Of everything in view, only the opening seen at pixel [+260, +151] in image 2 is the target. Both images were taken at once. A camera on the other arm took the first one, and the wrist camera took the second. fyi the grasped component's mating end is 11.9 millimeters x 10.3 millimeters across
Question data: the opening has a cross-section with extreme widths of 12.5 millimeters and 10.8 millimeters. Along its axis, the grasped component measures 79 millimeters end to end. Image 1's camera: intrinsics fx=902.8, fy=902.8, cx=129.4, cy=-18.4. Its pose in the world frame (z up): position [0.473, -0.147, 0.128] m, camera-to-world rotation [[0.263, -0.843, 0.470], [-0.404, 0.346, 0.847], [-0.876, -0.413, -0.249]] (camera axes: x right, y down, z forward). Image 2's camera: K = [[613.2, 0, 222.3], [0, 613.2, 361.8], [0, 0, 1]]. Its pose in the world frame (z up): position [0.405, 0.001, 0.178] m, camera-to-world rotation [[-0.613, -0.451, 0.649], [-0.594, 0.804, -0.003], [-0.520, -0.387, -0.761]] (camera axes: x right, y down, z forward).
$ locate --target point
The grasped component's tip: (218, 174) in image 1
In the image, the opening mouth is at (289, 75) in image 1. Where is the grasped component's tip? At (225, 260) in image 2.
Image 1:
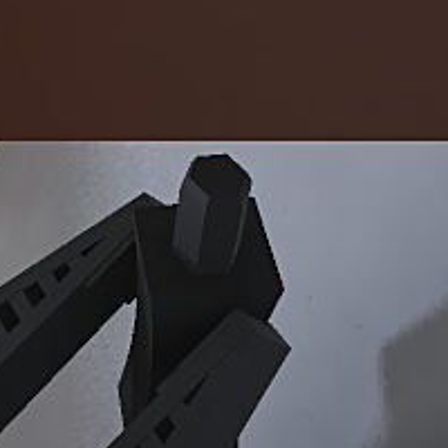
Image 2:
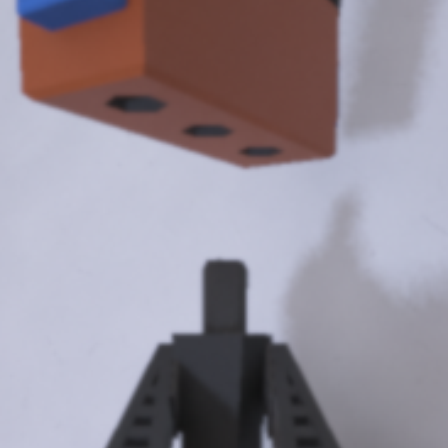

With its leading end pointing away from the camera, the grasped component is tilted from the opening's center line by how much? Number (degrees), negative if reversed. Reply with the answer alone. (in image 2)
3
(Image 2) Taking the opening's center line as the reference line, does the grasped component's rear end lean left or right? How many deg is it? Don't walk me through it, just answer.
left, 1°
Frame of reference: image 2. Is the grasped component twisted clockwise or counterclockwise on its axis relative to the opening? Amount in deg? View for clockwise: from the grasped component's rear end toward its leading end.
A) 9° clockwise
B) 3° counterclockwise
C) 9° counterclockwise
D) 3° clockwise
A
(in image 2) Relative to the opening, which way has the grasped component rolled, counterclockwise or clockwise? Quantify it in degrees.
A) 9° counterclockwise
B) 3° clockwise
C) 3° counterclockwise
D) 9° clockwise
D
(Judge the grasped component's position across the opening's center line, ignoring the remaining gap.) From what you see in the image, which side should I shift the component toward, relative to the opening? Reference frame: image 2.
The right
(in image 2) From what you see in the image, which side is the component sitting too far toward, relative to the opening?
The left
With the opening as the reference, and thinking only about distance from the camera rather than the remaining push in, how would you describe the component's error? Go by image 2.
Closer to the camera than the target
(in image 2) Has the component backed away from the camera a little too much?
No
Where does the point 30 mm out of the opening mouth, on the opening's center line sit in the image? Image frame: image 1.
(268, 215)
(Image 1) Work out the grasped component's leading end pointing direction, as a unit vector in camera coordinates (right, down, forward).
[0.05, -0.79, -0.61]
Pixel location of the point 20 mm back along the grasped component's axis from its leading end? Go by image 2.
(224, 338)
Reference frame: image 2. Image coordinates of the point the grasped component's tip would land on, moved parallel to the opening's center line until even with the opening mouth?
(225, 149)
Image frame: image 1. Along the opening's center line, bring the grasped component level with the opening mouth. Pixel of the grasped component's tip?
(230, 45)
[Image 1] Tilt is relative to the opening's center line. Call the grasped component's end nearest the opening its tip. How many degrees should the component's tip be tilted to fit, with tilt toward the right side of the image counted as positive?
-3°
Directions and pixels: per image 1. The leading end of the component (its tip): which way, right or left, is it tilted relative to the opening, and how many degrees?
Right, 3°
